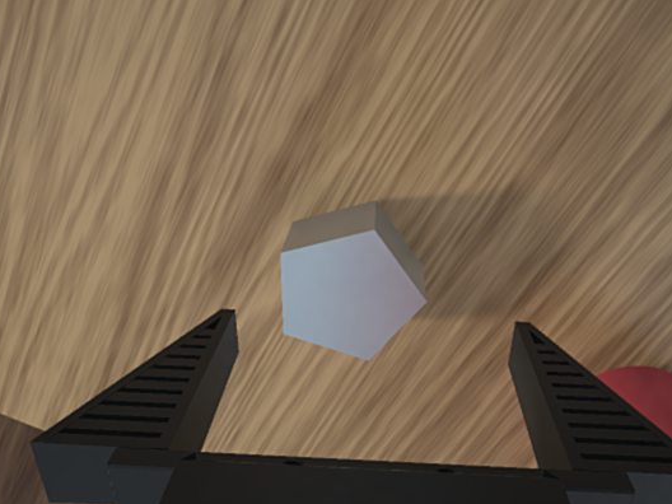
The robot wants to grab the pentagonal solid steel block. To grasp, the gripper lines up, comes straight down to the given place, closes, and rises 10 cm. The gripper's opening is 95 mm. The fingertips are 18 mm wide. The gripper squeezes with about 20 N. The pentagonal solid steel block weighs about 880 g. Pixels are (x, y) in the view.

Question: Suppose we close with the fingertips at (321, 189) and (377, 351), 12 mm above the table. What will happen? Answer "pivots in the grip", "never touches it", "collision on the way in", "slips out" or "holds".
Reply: holds
